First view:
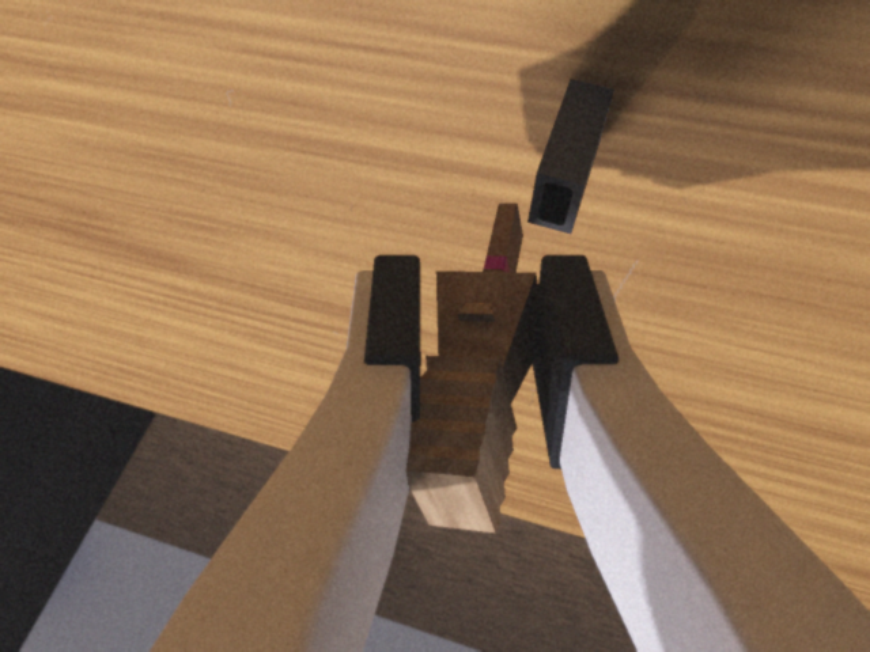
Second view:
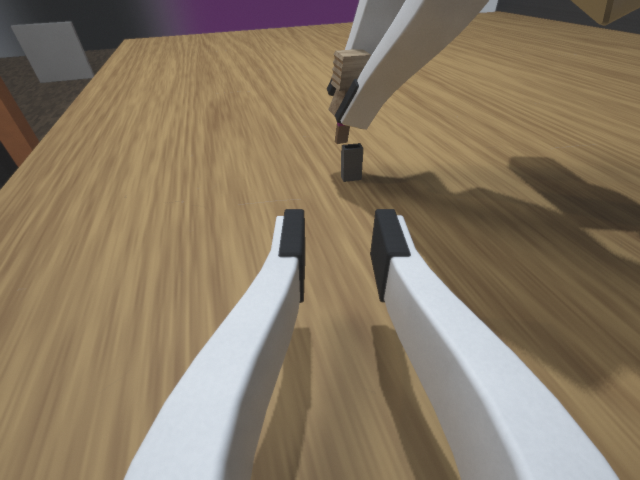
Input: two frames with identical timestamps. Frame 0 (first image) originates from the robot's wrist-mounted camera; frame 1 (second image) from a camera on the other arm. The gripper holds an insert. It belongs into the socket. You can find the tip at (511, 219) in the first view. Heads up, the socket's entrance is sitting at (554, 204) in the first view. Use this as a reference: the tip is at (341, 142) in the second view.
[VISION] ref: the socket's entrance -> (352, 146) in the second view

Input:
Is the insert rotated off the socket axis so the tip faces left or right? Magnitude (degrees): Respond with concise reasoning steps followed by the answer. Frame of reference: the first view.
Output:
Tip at (511, 219)
30 mm back along its center line: (477, 378)
If it were straight, that would be at (451, 381)
The difference has a component of 23.0 px right
At about 7.41 px/mm, that's 23.0 / 7.41 = 3.1 mm
Its back end leans asin(3.1 / 30) = 6° that way, so its tip points left
Answer: 6° left
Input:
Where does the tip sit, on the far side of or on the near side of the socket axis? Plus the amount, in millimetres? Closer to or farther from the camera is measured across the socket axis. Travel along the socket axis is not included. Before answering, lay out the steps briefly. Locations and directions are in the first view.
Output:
The first view: tip at (511, 219), socket at (554, 204)
The second view: tip at (341, 142), socket at (352, 146)
Let g be the gap along the axis, d the offset away from the first view's camera, and s the offset to the right in the first view
s ≈ -5.5 mm
In the first view it looks 4.1 mm out along the axis: 0.76 g + 0.65 d + 0.02 s = 4.1
In the second view it looks -6.7 mm across the axis (right is positive): -0.99 d + 0.17 s = -6.7
Solving: g = 0.6 mm, d = 5.8 mm
Answer: 5.8 mm to the far side
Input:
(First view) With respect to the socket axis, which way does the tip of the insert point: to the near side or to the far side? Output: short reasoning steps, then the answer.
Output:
If it were straight, the insert would be seen about 51° from end-on
It's seen about 46° from end-on
Its back end leans 51 - 46 = 5° to the near side, so its tip points to the far side
Answer: far side
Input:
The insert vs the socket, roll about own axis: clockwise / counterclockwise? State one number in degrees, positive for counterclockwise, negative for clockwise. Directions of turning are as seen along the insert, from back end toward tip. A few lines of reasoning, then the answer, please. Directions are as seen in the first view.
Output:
Across its tip, its midline runs from (501, 219) to (520, 219)
Matched to the socket, that would run from (501, 217) to (520, 221)
So it's rolled about 15° counterclockwise
Answer: 15
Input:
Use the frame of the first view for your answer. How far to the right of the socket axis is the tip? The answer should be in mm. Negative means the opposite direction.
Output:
-5.5
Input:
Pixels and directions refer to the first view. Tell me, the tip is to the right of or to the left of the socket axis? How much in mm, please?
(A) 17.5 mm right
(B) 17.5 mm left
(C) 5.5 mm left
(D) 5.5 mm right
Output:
C
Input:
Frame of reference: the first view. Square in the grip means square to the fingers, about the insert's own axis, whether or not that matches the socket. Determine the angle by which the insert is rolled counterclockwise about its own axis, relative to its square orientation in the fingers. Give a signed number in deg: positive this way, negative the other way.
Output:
13
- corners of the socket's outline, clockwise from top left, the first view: (545, 182), (572, 189), (563, 225), (537, 218)
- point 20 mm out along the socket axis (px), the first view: (518, 311)
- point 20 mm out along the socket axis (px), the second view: (353, 111)
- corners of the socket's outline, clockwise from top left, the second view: (344, 145), (358, 144), (360, 147), (346, 148)
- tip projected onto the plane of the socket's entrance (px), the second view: (341, 143)
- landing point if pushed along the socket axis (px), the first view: (512, 216)
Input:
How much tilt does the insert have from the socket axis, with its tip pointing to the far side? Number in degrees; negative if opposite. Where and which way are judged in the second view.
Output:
5
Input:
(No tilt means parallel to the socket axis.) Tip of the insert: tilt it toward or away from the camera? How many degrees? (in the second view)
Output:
Toward, 5°
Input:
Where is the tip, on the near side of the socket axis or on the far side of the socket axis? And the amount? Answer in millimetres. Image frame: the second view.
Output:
4.5 mm to the far side
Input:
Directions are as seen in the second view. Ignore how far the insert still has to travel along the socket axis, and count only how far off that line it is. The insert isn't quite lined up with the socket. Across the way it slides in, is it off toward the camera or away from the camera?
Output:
away
